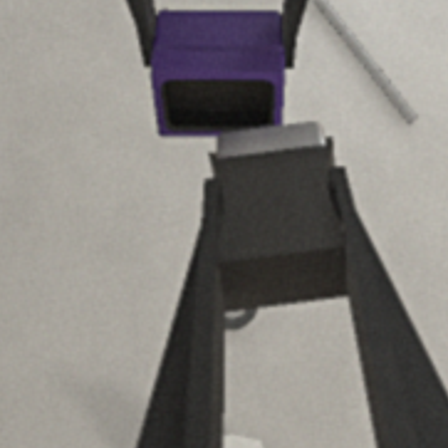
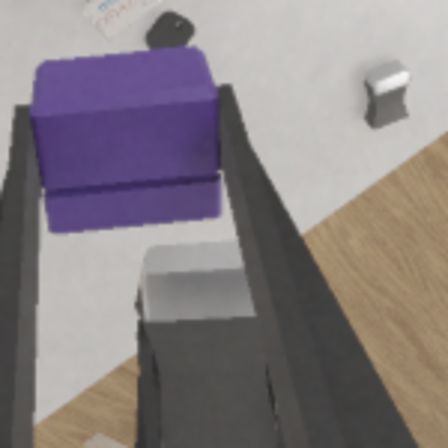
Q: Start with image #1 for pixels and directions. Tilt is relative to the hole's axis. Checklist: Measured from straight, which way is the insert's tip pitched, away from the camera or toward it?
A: The tip is pitched 12° away from the camera.
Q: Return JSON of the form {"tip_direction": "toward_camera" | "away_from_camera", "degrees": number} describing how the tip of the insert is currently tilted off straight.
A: {"tip_direction": "away_from_camera", "degrees": 12}
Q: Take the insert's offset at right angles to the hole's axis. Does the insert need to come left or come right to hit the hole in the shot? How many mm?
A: Left, 11.7 mm
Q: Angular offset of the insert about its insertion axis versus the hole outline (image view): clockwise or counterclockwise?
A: counterclockwise
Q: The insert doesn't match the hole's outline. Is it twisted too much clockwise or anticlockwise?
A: anticlockwise
